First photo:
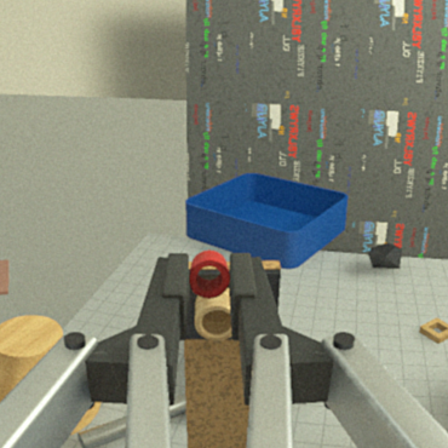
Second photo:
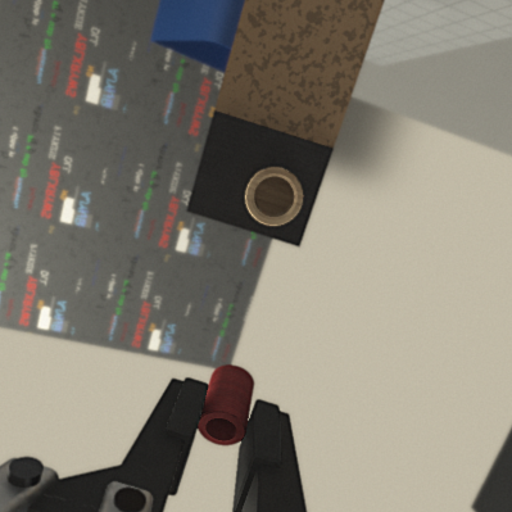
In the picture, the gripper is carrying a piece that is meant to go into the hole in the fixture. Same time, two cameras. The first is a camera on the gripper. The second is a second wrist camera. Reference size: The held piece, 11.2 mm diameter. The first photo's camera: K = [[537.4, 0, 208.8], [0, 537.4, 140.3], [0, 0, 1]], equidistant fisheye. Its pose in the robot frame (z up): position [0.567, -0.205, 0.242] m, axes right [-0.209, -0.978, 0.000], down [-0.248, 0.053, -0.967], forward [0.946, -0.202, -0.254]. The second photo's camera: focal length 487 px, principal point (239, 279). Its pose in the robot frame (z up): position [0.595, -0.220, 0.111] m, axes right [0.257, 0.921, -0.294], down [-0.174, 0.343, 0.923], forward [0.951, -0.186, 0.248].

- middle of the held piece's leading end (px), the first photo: (209, 268)
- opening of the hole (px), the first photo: (216, 323)
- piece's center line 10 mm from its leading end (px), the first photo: (209, 275)
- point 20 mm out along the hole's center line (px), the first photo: (217, 354)
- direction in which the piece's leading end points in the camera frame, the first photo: [0.00, 0.05, 1.00]
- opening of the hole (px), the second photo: (274, 197)
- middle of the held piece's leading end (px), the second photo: (232, 381)
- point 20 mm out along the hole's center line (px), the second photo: (274, 203)
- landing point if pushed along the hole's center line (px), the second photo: (240, 332)
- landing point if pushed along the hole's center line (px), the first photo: (209, 221)
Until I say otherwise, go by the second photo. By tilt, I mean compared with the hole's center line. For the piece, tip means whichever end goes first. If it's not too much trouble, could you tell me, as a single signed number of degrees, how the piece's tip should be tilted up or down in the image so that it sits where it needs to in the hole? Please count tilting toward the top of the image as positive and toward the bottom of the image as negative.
-17°
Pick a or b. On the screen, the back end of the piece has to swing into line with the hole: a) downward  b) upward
b
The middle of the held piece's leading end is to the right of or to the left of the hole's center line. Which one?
left
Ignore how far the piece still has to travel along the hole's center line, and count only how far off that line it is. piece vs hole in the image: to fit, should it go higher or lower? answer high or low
high
